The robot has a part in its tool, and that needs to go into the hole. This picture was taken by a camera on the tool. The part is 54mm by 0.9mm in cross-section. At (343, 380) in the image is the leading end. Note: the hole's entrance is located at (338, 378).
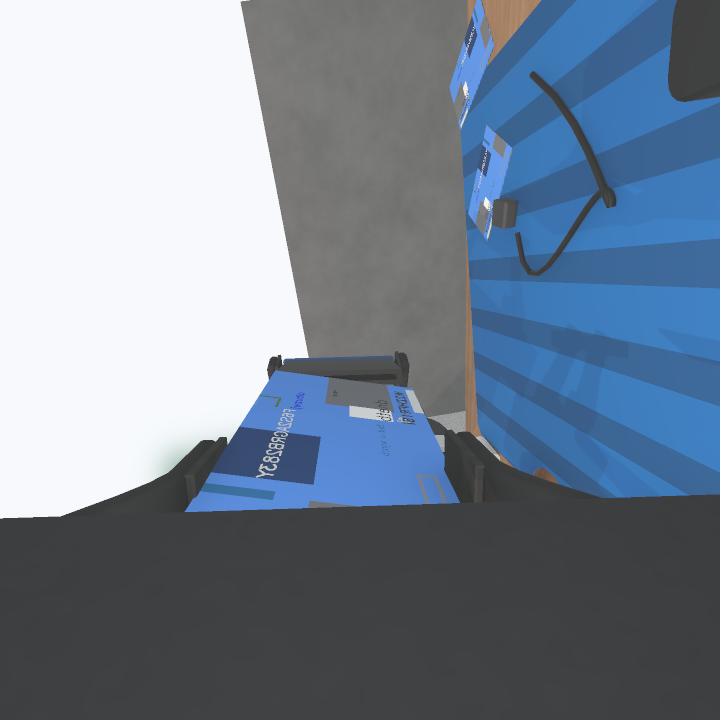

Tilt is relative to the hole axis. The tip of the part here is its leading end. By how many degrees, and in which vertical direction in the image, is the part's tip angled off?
8° up
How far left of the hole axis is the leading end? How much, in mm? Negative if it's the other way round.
-2.2
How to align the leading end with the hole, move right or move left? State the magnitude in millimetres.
left, 2.2 mm
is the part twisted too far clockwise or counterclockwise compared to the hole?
clockwise
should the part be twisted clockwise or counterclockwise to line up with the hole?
counterclockwise
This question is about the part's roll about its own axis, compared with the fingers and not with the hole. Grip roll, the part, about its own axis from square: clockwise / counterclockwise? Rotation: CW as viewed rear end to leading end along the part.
clockwise
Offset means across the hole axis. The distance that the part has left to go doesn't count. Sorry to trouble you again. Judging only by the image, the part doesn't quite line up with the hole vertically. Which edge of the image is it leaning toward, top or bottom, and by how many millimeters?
Top, 5.3 mm
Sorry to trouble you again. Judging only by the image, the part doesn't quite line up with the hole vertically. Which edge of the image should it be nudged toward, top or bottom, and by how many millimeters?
Bottom, 5.3 mm
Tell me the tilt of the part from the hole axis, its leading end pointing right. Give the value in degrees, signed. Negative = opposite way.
1
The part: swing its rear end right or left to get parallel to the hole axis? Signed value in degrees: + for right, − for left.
1
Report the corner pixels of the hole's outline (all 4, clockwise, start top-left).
(279, 377), (396, 373), (397, 379), (280, 383)
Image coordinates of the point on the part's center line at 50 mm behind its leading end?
(341, 443)
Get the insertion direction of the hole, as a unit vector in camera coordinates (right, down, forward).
[-0.01, -0.16, 0.99]
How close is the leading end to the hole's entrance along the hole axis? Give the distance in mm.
Hard to tell from nearly end-on: about 20 to 38 mm. A look from the side would settle it.
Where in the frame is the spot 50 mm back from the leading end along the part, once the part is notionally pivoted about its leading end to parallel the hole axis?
(346, 419)
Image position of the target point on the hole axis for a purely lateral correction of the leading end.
(338, 393)
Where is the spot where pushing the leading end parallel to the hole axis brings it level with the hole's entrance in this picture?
(343, 367)
